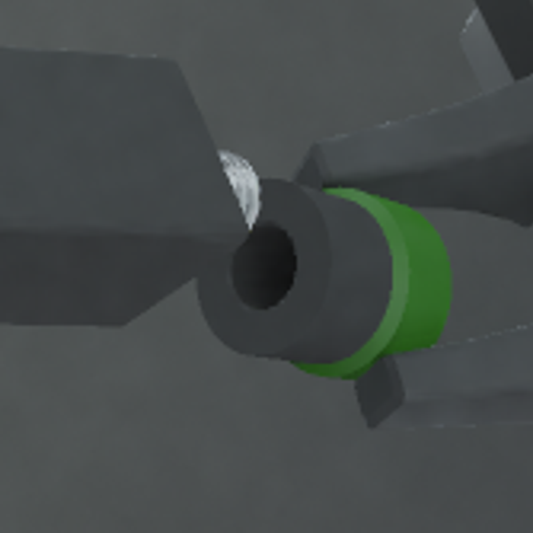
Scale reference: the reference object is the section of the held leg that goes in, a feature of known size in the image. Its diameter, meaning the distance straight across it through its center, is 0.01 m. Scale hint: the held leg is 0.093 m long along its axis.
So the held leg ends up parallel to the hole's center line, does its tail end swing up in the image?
Yes
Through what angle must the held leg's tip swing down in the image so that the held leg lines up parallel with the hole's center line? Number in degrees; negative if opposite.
7
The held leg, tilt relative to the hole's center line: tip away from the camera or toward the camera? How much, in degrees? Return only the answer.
3° away
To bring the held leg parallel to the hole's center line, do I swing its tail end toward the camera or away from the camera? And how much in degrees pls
3° away
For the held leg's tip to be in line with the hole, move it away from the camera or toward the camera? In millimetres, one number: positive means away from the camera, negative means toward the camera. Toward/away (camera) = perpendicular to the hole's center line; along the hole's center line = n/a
9
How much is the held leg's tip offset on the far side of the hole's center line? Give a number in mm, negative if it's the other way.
-9
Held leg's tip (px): [227, 198]
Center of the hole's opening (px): [260, 266]
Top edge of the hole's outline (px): [269, 224]
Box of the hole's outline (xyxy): [229, 224, 294, 309]
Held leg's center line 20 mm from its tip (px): [100, 192]
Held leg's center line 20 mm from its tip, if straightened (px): [98, 165]
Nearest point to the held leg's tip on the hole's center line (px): [158, 245]
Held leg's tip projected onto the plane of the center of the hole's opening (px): [326, 224]
